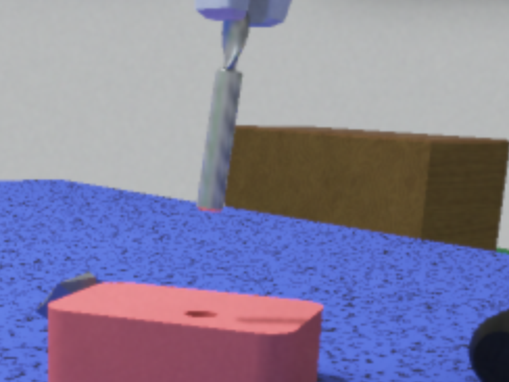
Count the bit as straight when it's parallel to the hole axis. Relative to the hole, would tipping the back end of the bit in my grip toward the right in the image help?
No

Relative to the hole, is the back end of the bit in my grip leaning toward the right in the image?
Yes

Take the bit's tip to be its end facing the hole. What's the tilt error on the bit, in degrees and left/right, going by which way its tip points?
6° left
